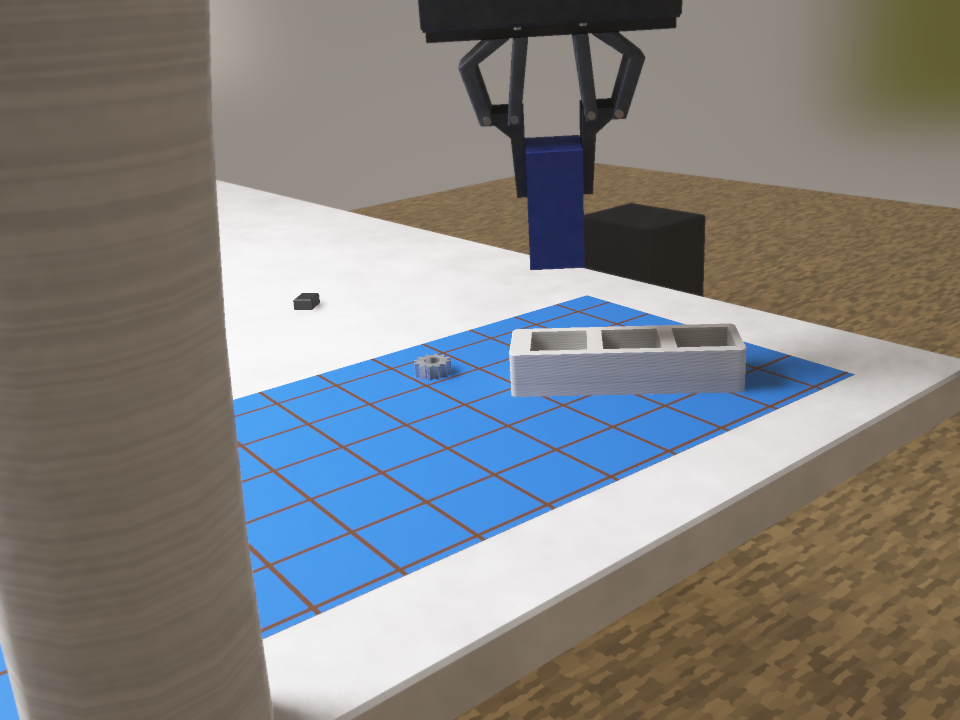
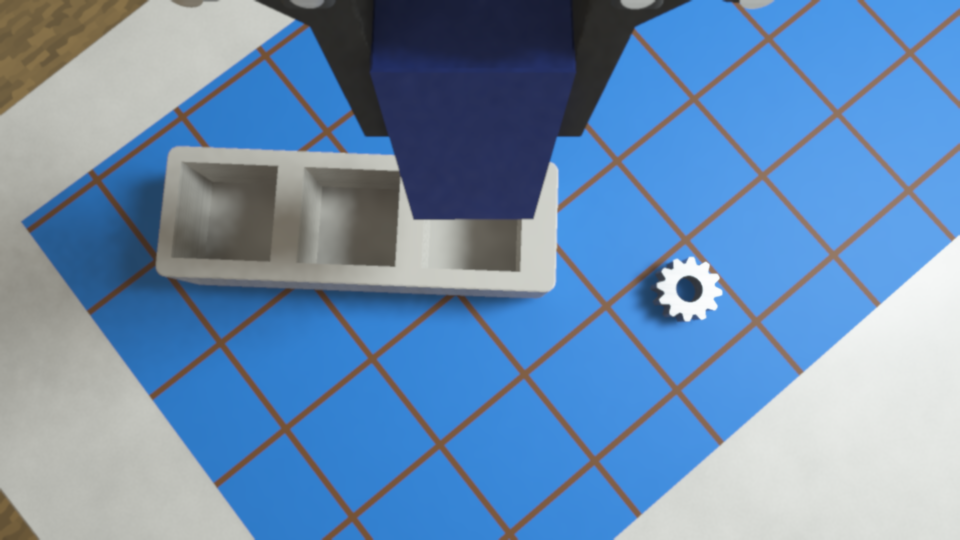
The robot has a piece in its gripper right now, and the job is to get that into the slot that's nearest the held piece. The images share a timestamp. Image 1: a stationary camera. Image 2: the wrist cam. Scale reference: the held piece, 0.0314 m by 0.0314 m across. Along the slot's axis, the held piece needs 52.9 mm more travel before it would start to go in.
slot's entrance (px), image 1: (559, 340)
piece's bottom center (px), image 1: (556, 259)
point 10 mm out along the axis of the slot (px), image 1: (558, 325)
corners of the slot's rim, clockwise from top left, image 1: (531, 331), (586, 330), (587, 349), (529, 350)
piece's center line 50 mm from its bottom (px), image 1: (554, 177)
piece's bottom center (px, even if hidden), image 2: (473, 164)
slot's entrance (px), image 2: (472, 221)
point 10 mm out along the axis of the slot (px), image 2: (472, 215)
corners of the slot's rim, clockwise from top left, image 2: (426, 171), (523, 175), (520, 272), (421, 268)
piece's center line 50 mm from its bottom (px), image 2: (473, 55)
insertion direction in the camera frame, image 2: [-0.01, 0.13, 0.99]
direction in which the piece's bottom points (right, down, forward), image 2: [-0.01, 0.25, 0.97]
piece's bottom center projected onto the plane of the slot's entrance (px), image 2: (473, 209)
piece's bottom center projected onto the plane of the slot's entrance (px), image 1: (558, 342)
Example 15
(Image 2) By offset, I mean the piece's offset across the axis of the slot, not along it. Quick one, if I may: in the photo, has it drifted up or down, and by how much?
Up, 4.3 mm
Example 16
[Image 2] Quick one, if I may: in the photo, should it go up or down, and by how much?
Down, 4.3 mm
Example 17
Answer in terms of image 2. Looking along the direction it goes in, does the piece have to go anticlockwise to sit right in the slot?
No
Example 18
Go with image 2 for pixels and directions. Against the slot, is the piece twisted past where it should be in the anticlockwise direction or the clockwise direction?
anticlockwise
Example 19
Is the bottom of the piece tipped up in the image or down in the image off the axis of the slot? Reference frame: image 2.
down
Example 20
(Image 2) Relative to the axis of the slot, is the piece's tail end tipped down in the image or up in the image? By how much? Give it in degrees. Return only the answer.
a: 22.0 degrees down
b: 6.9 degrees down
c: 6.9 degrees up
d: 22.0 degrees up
c
